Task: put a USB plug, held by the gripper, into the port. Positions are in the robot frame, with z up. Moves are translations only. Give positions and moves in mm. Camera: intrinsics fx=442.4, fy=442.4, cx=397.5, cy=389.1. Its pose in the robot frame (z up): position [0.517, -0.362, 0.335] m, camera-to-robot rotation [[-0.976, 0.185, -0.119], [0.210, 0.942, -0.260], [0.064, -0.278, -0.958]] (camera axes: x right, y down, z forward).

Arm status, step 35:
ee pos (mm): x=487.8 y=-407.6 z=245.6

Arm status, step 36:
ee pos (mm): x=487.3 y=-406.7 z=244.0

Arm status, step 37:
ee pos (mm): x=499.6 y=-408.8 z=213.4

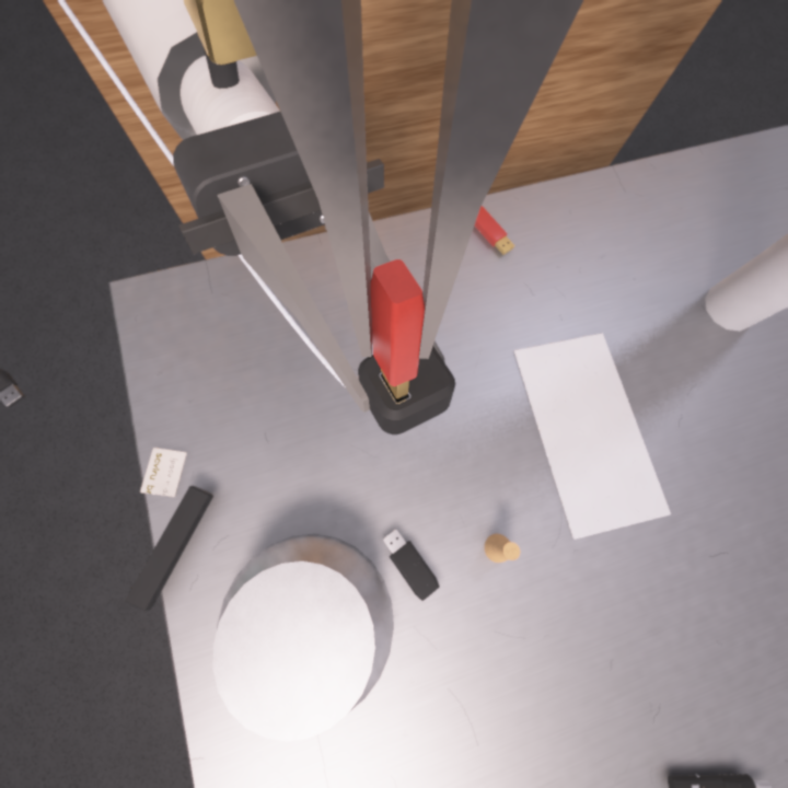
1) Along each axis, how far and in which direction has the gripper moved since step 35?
x=11.8 y=-1.2 z=-32.2
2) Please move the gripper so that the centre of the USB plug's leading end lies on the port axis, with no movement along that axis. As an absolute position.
x=499.5 y=-408.5 z=213.5
